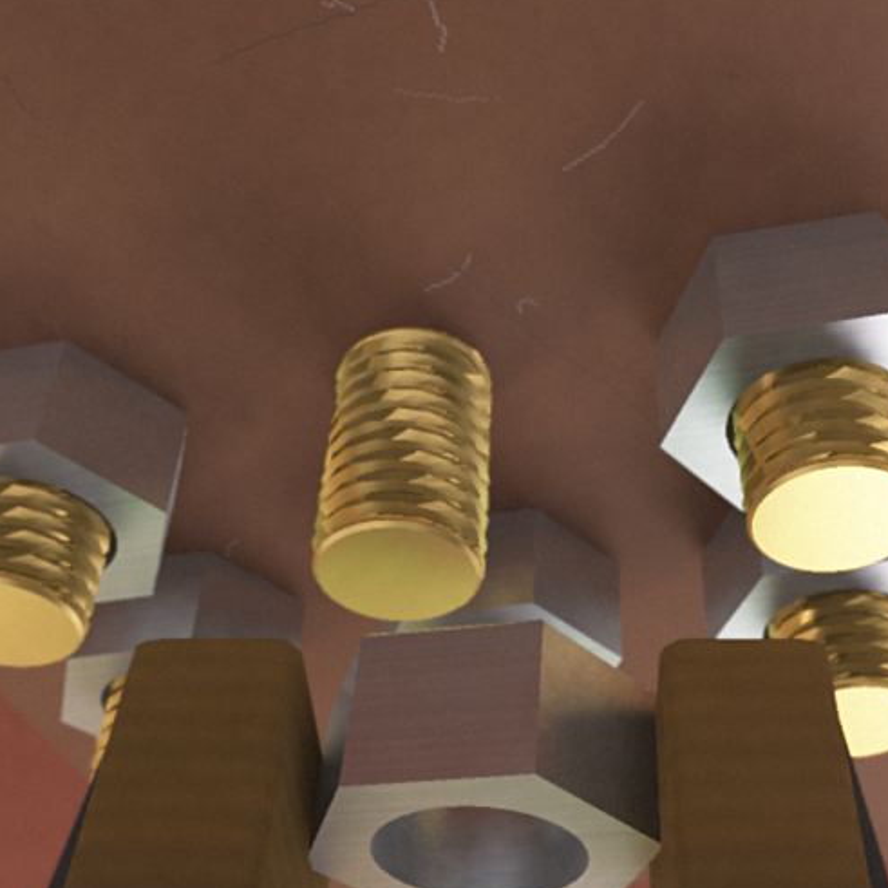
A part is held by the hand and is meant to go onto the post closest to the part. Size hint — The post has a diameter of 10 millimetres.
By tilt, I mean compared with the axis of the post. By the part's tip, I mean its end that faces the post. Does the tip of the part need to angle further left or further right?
Further left
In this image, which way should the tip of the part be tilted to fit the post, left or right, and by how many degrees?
Left, 2 degrees
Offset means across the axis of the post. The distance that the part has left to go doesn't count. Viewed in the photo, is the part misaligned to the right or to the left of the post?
Right
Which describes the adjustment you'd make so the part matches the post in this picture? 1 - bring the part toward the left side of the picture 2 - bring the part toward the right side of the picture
1
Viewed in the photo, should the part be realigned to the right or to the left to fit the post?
Left
